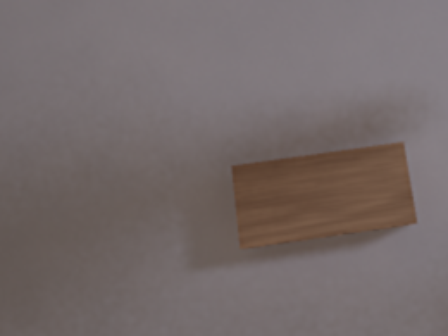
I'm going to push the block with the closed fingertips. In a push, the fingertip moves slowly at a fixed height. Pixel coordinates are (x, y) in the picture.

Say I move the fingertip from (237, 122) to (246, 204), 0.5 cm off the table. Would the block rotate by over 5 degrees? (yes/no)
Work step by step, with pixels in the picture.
In the picture, it goes mostly down.
The center of mass is at (324, 196).
The push's line passes left of the center of mass.
Pushing down, left of the center of mass, turns it counterclockwise.
Answer: yes
